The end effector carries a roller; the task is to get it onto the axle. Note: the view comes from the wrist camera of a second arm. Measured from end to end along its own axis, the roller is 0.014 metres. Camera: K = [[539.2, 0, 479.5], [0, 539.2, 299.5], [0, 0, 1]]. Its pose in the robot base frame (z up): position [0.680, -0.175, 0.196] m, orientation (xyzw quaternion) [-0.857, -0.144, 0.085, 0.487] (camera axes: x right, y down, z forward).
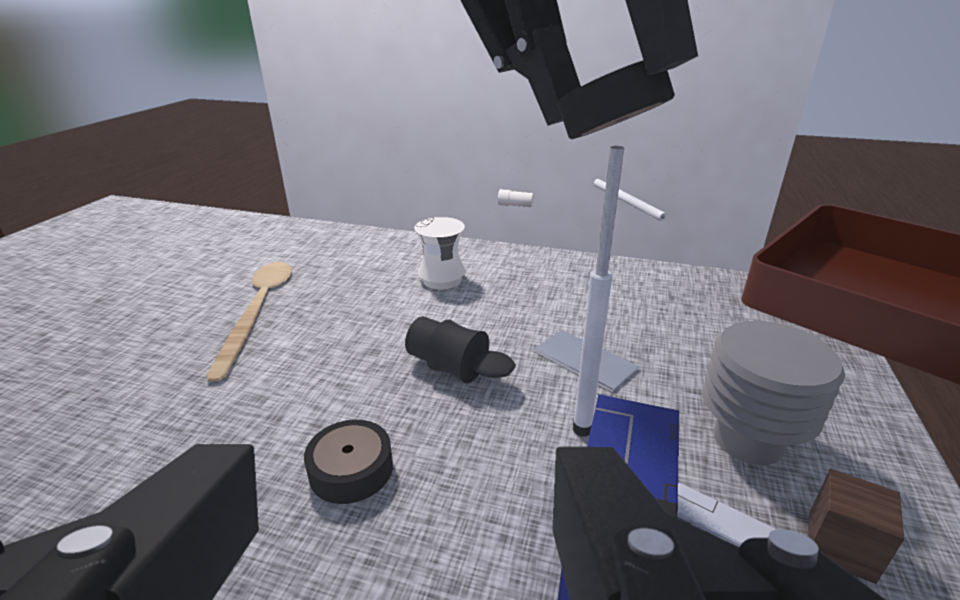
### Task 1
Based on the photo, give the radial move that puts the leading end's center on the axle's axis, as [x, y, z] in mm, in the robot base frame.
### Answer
[-0.2, 1.4, 0.0]
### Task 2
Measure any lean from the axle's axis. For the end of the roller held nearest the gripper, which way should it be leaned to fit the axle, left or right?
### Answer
right
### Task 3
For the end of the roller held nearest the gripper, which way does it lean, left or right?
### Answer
left
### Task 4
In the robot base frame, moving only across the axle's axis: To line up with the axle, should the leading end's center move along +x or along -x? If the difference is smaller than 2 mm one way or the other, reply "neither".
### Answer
neither
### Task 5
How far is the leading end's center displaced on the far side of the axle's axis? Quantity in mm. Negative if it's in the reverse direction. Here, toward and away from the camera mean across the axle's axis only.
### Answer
-1.4
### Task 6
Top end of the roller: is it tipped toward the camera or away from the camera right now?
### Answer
away
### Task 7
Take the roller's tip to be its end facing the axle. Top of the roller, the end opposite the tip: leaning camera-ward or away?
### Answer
Away
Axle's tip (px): [617, 147]
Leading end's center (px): [620, 119]
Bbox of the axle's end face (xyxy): [610, 145, 624, 149]
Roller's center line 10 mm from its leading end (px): [612, 92]
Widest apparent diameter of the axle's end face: 14 px
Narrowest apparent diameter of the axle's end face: 4 px
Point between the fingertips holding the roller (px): [615, 94]
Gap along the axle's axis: 10.3 mm
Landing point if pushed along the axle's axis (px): [617, 148]
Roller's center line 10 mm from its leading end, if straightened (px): [624, 89]
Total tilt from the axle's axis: 29 deg
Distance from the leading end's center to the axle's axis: 1.4 mm
